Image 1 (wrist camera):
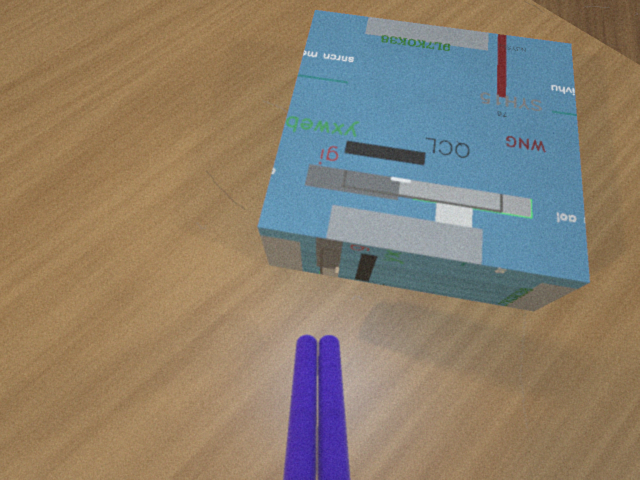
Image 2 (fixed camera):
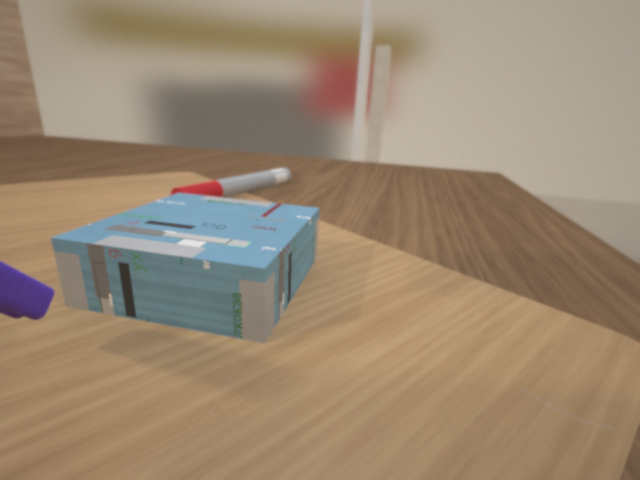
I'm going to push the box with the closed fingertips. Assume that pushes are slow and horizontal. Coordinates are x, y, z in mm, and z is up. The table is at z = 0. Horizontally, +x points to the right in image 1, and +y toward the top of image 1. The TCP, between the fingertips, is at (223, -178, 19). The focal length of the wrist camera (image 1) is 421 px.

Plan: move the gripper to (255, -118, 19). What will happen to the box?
It slides along with almost no turn.

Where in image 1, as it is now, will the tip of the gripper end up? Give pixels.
(424, 148)

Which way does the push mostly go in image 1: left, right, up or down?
up
